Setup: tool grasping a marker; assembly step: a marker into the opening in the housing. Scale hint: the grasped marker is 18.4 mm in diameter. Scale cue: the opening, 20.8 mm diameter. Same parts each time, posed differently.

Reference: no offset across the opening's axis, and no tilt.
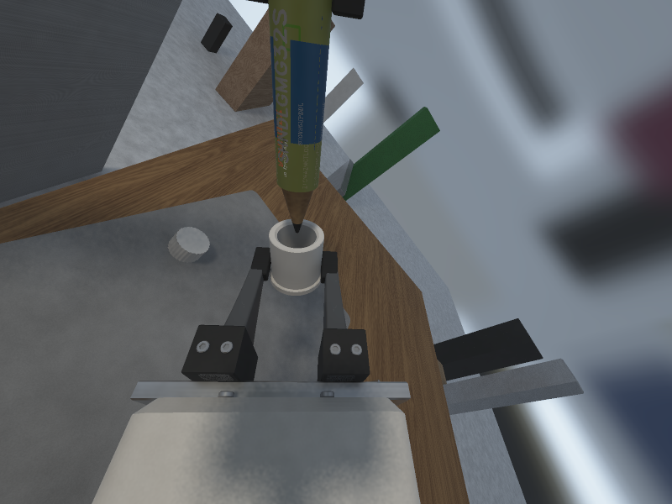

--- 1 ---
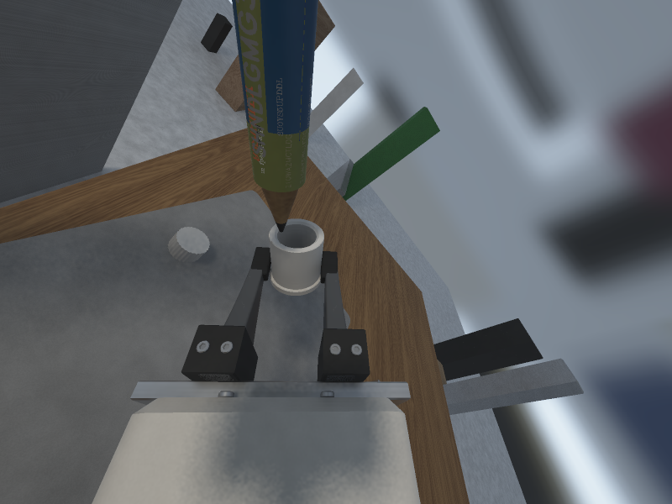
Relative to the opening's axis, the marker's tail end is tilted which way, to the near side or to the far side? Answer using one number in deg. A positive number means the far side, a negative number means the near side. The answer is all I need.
-8
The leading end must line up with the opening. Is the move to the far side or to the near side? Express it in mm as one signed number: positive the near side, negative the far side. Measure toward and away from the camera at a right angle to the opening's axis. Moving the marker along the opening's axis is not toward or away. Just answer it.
-12.7
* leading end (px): [281, 230]
